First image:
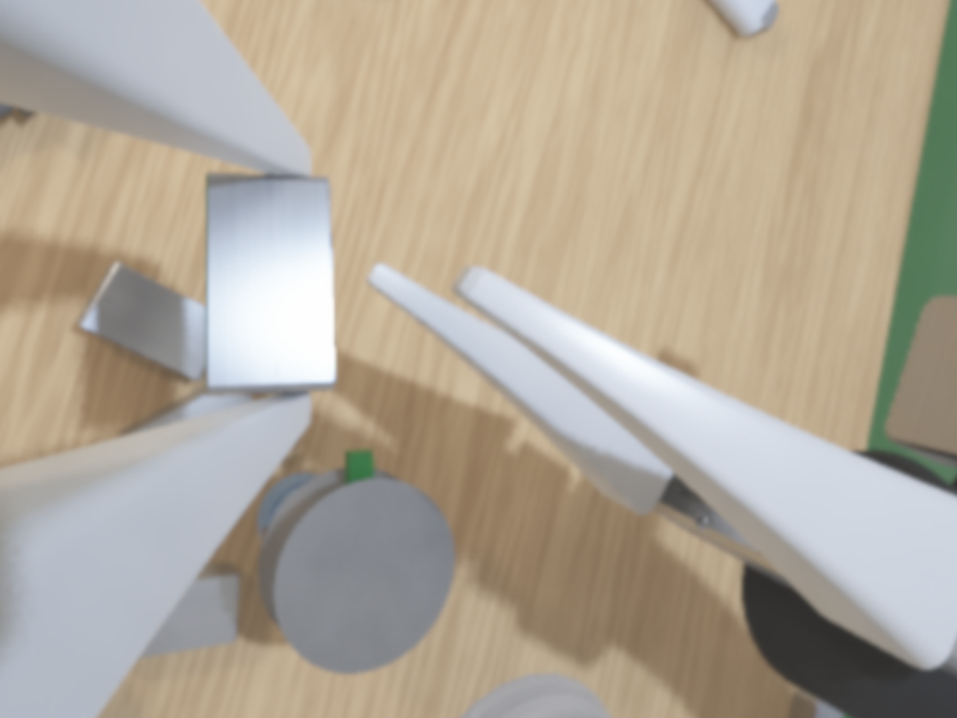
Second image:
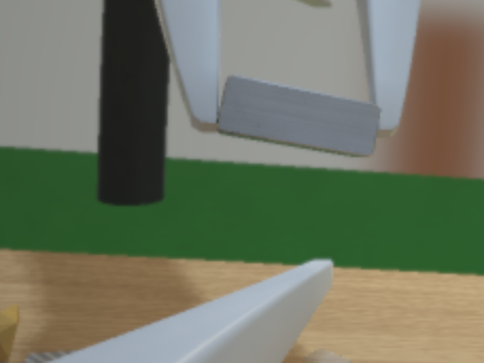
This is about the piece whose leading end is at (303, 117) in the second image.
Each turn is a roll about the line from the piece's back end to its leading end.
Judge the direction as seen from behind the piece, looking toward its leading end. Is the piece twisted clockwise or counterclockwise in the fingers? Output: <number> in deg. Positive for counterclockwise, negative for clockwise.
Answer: 8.4

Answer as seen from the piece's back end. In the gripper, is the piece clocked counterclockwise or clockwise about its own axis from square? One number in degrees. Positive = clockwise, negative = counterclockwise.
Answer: -8.4

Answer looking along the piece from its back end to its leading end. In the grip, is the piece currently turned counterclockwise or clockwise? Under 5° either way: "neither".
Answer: counterclockwise
